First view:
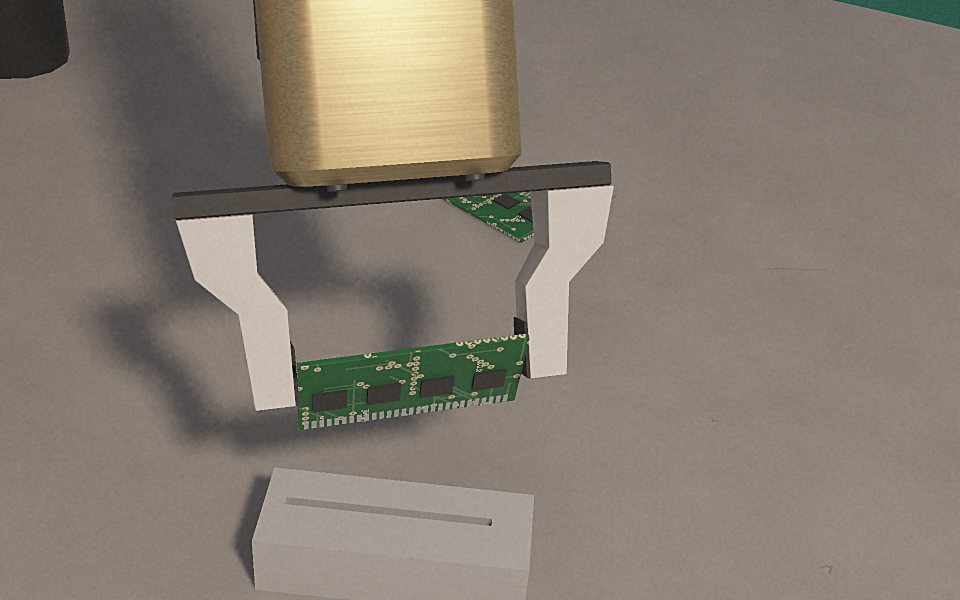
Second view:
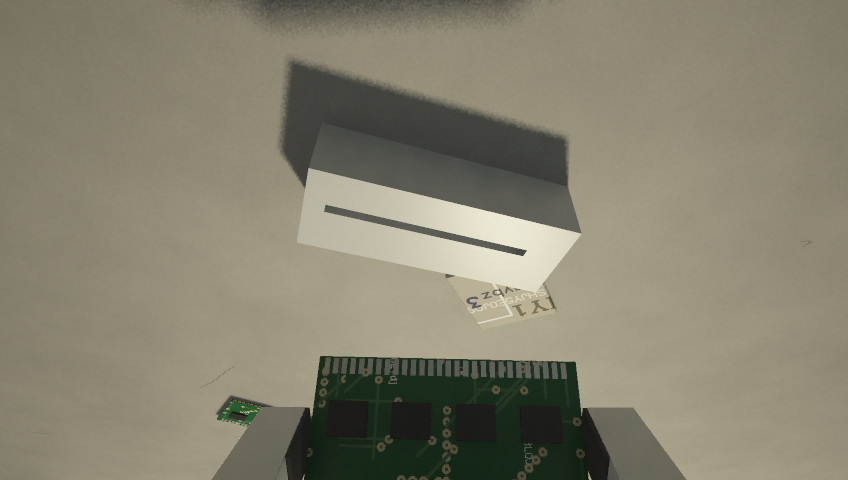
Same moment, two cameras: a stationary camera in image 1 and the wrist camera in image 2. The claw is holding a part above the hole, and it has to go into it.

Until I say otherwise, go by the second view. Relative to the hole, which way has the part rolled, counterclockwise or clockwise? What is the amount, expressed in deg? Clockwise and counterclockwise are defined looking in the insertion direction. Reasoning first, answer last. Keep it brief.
Across its leading end, its midline runs from [324, 356] to [570, 362]
Matched to the hole, that would run from [322, 346] to [555, 370]
So it's rolled about 19° counterclockwise
=> Counterclockwise, 19°

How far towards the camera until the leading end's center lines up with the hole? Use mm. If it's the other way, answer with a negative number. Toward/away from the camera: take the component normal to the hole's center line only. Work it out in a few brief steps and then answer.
The second view: leading end at [446, 359], hole at [429, 231]
The first view: leading end at [408, 413], hole at [388, 511]
Let g be the gap along the axis, d the offset away from the second view's camera, and s the offset to the right in the second view
s ≈ 4.3 mm
In the second view it looks 29.6 mm out along the axis: 0.71 g + 0.7 d - 0.02 s = 29.6
In the first view it looks 26.1 mm out along the axis: 0.68 g - 0.72 d + 0.14 s = 26.1
Solving: g = 39.7 mm, d = 2.1 mm
=> +2.1

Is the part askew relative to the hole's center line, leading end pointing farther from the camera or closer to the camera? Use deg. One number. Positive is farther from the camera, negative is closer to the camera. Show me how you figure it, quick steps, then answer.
If it were straight, the part would be seen about 61° from end-on
It's seen about 77° from end-on
Its back end leans 77 - 61 = 16° farther from the camera, so its leading end points closer to the camera
=> -16
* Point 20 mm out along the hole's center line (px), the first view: [389, 461]
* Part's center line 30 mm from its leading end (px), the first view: [415, 350]
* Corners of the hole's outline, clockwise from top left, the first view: [286, 496], [492, 518], [491, 526], [284, 503]
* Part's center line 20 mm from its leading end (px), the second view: [444, 453]
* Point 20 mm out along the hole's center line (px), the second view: [428, 287]
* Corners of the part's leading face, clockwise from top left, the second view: [323, 355], [571, 361], [569, 362], [325, 357]
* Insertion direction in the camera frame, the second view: [0.02, -0.73, 0.69]
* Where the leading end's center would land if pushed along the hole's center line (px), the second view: [444, 236]
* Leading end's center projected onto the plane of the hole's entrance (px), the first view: [404, 514]

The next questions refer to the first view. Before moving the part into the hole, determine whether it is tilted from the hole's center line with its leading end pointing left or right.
Left

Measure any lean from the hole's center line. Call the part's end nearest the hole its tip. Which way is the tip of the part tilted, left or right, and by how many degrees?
Left, 2 degrees
